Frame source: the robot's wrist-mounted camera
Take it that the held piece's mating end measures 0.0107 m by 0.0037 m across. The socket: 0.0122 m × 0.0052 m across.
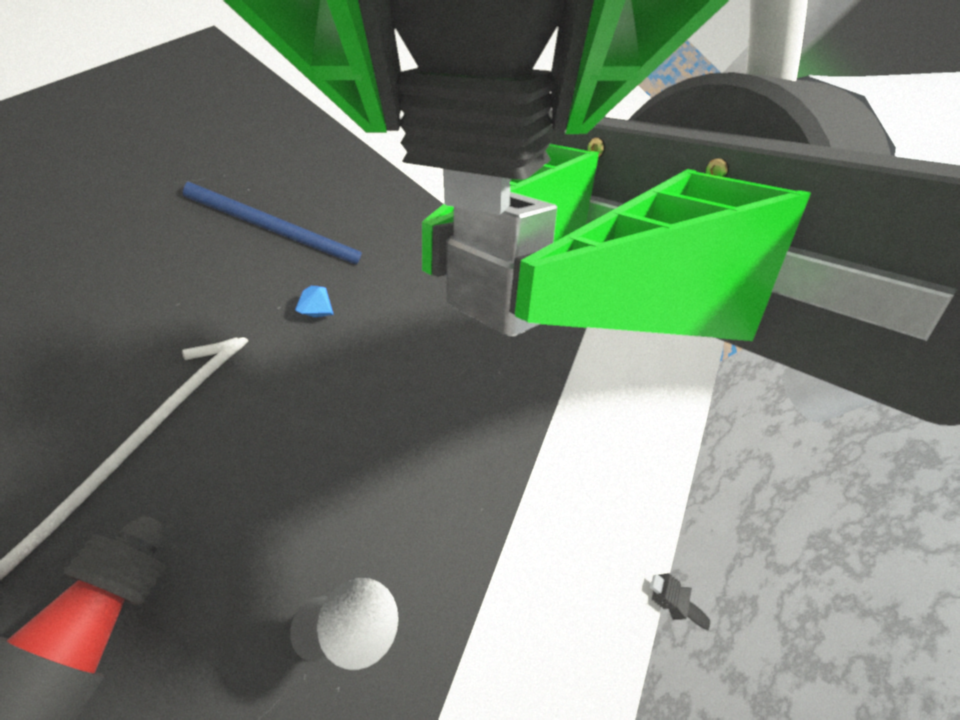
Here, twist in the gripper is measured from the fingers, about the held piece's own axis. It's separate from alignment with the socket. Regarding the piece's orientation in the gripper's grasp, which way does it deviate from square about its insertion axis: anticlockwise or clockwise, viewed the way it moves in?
Clockwise

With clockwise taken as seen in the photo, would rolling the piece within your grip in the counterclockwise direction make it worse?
No

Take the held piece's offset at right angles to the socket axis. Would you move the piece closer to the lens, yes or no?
No

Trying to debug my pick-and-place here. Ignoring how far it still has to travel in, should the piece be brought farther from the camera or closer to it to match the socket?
Farther

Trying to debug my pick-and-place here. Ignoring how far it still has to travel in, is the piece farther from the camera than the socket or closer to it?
Closer

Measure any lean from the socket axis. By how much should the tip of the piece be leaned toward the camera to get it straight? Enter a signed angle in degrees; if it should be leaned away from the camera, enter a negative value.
4°

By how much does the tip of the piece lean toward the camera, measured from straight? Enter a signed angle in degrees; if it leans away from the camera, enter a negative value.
-4°

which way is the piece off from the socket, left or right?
left

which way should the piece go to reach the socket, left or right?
right

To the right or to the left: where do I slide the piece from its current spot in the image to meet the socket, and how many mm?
To the right, 5.0 mm

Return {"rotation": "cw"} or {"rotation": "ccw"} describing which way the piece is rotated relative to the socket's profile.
{"rotation": "ccw"}
